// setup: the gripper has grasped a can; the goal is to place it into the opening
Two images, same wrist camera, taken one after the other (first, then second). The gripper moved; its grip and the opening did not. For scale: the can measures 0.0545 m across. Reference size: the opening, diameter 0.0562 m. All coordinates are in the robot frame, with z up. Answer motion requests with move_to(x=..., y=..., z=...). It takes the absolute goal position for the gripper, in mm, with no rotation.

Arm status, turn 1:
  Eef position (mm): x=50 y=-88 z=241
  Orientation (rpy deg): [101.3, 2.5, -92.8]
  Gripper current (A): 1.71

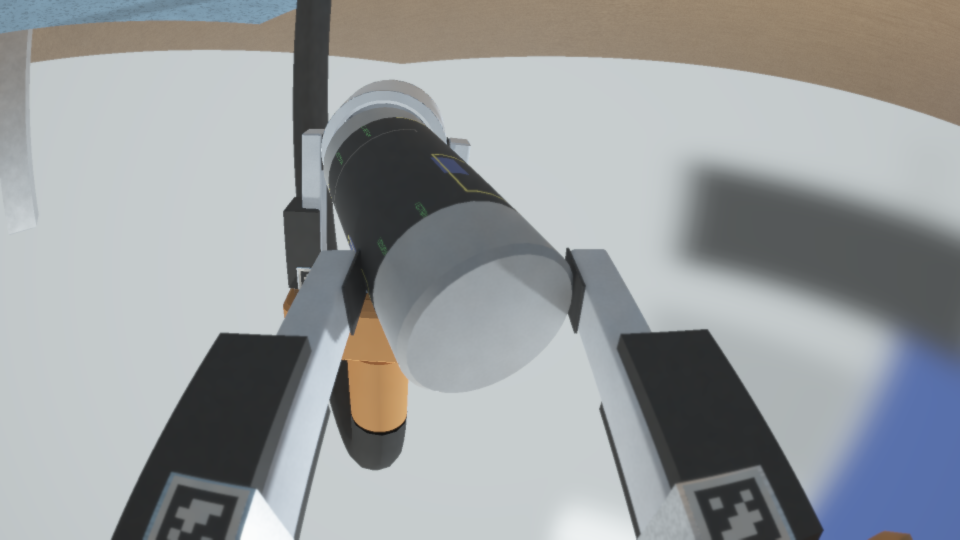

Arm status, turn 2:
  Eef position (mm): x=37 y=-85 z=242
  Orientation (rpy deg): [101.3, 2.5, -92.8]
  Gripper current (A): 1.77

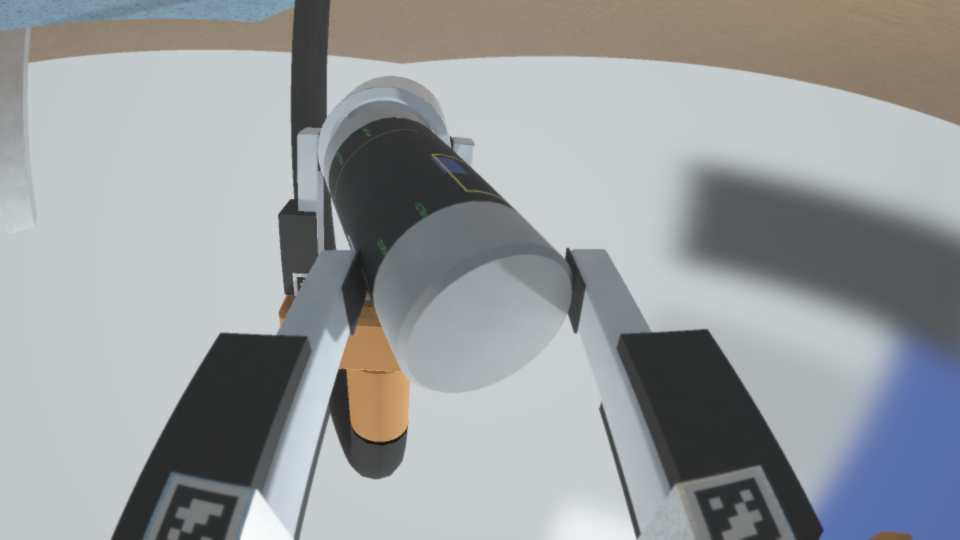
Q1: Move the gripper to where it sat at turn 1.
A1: move_to(x=50, y=-88, z=241)
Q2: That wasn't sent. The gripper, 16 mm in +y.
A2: move_to(x=37, y=-69, z=242)
